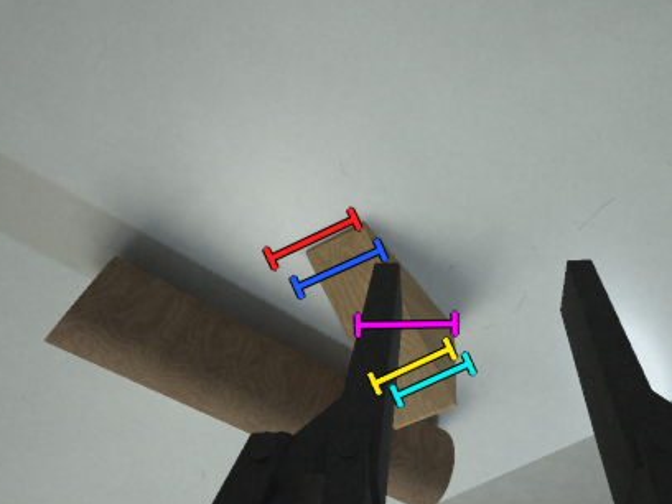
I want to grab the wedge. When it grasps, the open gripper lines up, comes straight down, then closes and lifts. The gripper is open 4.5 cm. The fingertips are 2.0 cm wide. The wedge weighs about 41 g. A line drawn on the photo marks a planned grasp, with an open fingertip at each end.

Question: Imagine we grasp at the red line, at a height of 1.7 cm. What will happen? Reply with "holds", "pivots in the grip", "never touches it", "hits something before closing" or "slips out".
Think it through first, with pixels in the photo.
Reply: Open fingertips: (270, 258) and (354, 219)
Way in: clear.
Between the pads: nothing. They close 3.2 cm to the side of it.
Answer: never touches it
